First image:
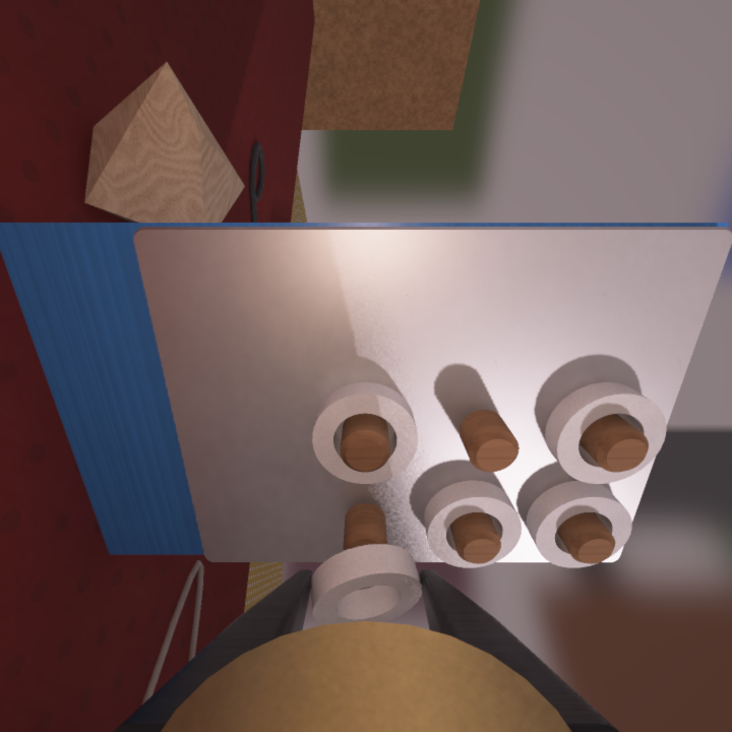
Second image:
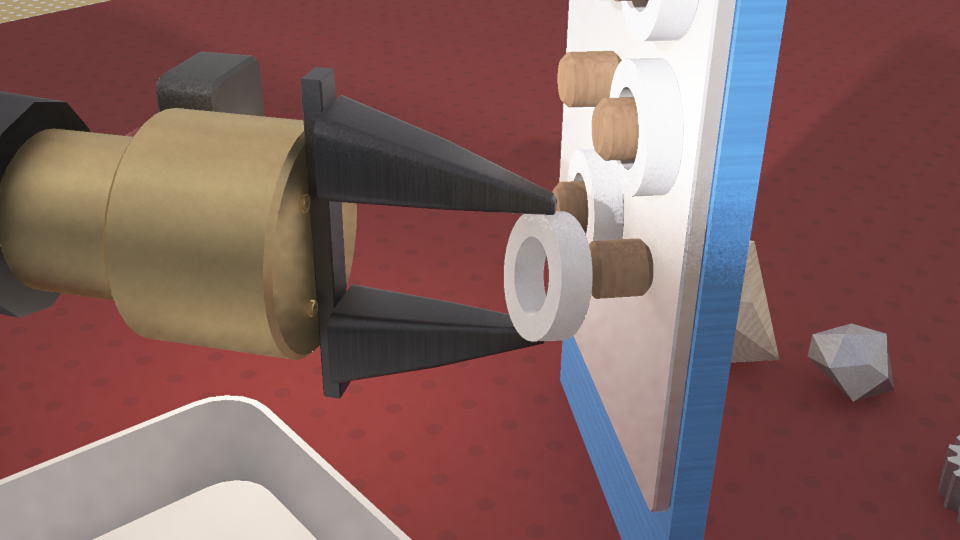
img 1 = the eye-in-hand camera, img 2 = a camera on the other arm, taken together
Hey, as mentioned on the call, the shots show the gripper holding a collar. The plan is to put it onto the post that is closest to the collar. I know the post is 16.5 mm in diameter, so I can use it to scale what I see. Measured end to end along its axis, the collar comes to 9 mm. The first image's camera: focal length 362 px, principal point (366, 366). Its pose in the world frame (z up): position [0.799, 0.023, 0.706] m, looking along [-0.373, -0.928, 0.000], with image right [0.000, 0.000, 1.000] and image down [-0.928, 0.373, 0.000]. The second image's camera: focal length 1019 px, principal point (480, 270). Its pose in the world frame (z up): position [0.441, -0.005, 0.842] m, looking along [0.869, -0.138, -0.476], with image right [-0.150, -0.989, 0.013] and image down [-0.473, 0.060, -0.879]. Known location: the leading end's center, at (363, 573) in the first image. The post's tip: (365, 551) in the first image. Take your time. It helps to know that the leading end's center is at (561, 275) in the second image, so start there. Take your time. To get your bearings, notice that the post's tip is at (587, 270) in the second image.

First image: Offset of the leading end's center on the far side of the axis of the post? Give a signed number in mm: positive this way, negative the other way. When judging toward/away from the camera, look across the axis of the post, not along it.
+1

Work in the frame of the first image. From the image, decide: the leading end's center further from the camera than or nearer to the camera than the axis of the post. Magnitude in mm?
Further, 1 mm

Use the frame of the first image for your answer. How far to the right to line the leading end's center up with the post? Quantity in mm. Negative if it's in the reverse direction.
+1

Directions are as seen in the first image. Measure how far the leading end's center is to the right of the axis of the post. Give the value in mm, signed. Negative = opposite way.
-1

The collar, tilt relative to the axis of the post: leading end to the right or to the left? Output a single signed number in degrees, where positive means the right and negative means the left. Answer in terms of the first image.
-10

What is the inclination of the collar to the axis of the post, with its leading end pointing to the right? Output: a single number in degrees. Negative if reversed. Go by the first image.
-10

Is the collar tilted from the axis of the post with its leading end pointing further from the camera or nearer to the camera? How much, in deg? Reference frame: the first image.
Nearer, 12°

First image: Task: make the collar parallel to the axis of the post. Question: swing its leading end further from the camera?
Yes
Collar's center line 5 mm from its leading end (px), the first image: (366, 588)
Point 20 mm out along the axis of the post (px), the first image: (365, 605)
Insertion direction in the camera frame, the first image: [0.00, -0.37, 0.93]
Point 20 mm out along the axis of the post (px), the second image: (517, 274)
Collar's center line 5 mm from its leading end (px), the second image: (545, 275)
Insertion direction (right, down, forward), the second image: [0.99, -0.06, 0.14]
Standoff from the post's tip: 8 mm
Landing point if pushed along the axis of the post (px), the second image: (588, 274)
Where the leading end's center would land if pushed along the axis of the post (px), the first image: (363, 554)

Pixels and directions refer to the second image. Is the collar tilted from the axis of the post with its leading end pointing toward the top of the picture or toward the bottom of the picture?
Down
